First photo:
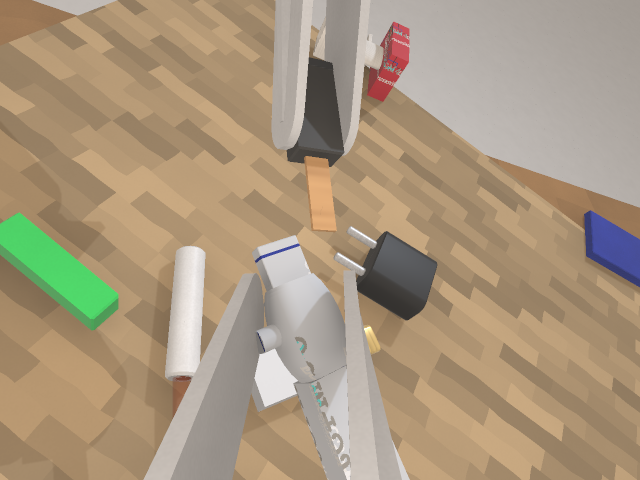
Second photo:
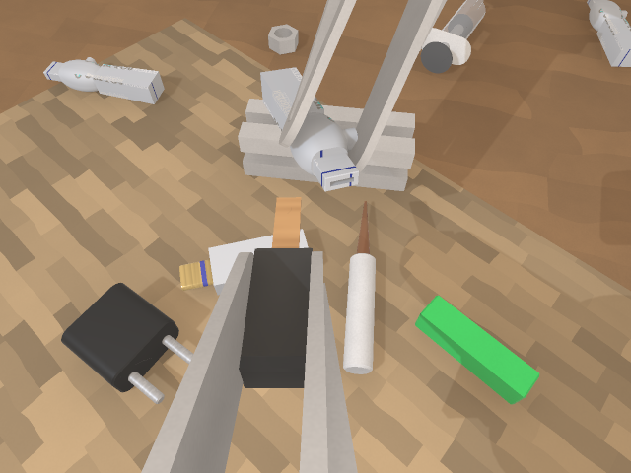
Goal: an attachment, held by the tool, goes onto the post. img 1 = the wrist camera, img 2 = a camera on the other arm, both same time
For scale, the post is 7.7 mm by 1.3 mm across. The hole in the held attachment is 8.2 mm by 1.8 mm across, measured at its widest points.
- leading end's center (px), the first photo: [273, 243]
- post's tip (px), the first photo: [324, 230]
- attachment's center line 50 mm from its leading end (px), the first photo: [343, 420]
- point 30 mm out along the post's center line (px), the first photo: [335, 332]
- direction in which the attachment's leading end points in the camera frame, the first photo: [-0.38, -0.92, 0.12]
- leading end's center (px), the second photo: [342, 181]
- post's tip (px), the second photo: [289, 198]
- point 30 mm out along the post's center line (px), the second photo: [292, 143]
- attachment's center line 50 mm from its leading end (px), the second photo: [296, 111]
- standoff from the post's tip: 5.5 mm
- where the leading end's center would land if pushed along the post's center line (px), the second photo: [342, 193]
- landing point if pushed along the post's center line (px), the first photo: [272, 224]
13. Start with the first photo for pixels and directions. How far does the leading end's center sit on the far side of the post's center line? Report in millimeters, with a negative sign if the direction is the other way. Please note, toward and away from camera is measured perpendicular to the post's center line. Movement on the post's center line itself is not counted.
-9.0
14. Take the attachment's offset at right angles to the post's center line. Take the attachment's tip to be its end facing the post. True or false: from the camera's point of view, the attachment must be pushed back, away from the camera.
True
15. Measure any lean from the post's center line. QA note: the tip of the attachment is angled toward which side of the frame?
Left
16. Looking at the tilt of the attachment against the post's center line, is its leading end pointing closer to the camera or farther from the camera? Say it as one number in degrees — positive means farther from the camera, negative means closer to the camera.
-11
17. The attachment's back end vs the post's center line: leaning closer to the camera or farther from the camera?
farther
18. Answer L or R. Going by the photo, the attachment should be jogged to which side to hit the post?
R
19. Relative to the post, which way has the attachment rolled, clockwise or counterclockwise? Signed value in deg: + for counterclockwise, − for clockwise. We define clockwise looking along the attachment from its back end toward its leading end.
2
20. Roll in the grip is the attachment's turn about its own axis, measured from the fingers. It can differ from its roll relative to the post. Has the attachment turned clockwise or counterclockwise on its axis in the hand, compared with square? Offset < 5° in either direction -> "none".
clockwise
